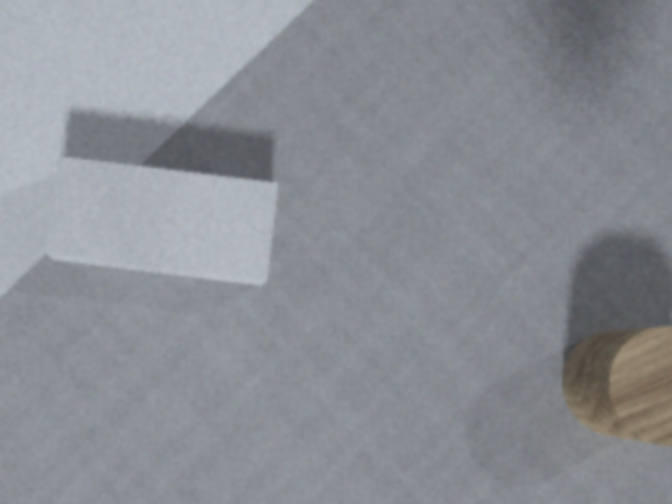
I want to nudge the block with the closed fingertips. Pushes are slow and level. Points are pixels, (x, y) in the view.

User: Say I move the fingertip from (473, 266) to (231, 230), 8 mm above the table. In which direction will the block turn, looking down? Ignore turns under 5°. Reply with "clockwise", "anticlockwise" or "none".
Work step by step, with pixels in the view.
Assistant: In the view, it goes mostly left.
The center of mass is at (162, 222).
The push's line passes through the center of mass.
Pushing left, through the center of mass, slides it with almost no turn.
Answer: none
